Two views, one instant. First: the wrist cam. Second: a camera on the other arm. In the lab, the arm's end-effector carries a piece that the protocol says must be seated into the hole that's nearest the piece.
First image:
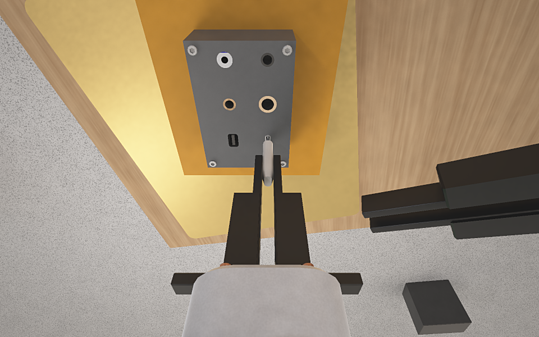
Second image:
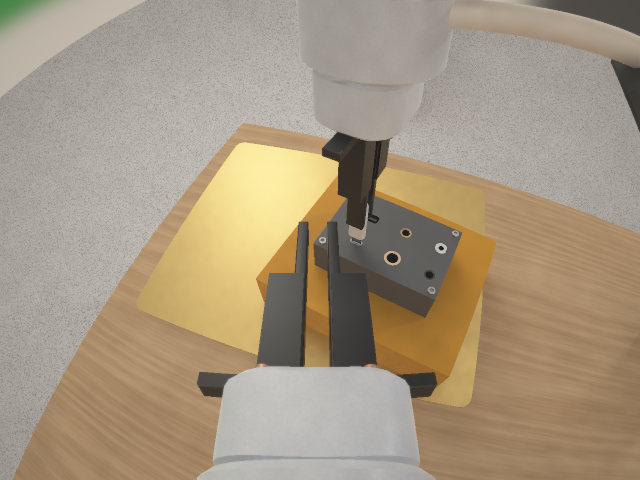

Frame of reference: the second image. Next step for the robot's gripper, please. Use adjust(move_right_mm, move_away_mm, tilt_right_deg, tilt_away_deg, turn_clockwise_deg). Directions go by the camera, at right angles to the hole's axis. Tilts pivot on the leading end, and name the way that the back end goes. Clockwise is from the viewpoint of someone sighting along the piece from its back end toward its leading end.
adjust(0.0, 0.1, 0, 0, 0)
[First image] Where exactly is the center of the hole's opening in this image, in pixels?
(267, 140)
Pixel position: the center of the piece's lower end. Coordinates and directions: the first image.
(267, 142)
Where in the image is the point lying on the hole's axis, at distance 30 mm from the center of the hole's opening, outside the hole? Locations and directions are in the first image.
(267, 162)
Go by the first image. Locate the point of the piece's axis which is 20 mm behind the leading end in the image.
(267, 156)
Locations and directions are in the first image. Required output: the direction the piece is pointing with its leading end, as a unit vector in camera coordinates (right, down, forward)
[0.00, -0.64, 0.77]
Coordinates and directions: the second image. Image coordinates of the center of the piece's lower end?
(356, 240)
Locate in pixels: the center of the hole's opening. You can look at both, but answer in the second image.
(356, 241)
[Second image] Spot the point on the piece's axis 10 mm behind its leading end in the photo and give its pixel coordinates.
(357, 232)
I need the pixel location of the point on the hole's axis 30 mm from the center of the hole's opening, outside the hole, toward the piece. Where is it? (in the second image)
(358, 217)
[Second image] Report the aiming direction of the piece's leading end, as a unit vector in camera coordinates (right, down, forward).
[0.03, 0.59, 0.80]
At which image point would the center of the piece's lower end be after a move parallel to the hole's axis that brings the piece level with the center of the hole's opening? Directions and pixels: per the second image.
(356, 241)
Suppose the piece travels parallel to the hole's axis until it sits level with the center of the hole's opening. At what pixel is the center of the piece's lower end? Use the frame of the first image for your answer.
(268, 140)
